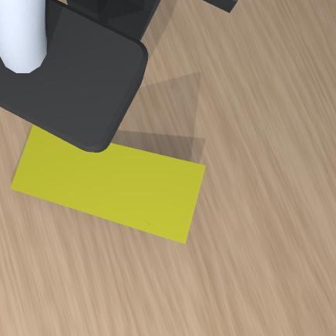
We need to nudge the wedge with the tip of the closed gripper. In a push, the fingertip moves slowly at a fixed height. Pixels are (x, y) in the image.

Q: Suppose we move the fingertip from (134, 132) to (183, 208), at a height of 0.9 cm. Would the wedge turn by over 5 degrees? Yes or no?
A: Yes

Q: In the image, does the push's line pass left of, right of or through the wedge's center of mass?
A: Right of it
